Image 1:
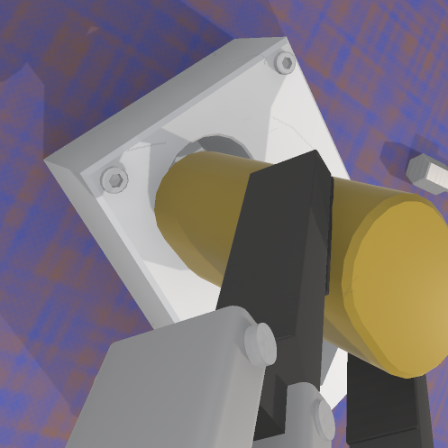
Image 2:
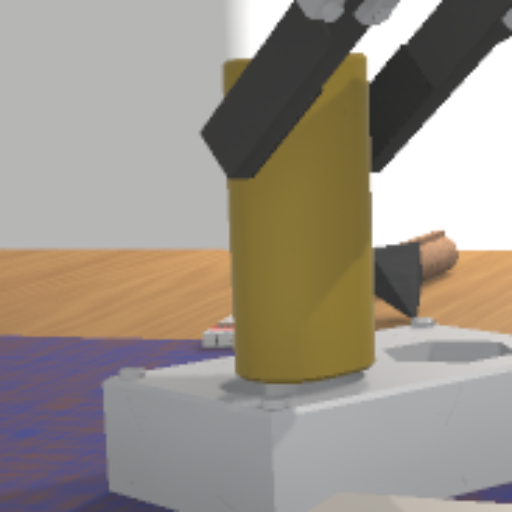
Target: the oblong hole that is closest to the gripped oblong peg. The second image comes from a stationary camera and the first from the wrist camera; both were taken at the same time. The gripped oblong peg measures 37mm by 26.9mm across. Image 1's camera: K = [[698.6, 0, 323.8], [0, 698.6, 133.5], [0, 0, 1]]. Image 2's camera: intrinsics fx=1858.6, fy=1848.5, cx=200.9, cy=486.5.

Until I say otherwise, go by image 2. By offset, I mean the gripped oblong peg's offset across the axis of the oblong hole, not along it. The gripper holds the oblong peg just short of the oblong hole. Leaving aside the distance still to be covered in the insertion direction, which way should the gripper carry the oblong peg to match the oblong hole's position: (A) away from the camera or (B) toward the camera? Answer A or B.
A

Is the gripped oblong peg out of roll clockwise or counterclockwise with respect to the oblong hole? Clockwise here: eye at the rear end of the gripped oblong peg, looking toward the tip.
Counterclockwise
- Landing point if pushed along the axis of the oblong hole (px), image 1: [205, 213]
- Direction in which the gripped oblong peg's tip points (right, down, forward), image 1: [-0.62, -0.09, 0.78]
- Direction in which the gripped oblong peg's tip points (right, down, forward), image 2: [0.05, 0.97, 0.24]
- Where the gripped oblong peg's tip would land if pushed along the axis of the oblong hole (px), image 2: [306, 383]
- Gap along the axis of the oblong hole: 0.3 cm
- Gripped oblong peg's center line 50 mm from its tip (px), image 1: [331, 258]
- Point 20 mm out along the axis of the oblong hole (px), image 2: [288, 299]

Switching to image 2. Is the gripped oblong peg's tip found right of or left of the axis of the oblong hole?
Right

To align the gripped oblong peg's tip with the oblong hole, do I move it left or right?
Left
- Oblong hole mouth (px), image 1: [222, 201]
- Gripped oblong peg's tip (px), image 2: [305, 371]
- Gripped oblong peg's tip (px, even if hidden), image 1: [211, 215]
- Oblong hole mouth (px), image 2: [291, 380]
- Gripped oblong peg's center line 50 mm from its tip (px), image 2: [298, 162]

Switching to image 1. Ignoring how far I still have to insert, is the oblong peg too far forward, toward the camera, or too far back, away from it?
It's too far forward.

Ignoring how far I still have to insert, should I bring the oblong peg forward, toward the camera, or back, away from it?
I should bring it back.
